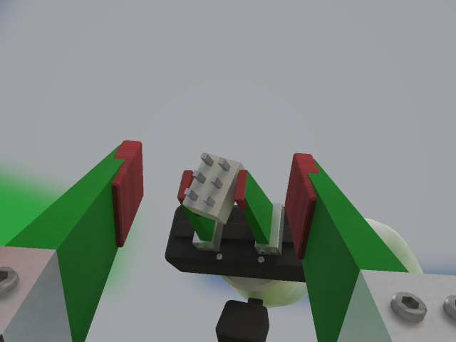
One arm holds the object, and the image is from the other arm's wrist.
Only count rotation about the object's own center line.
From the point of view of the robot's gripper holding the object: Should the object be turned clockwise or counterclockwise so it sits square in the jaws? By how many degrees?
clockwise, 17°
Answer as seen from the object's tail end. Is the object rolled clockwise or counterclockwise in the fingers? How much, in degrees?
counterclockwise, 17°
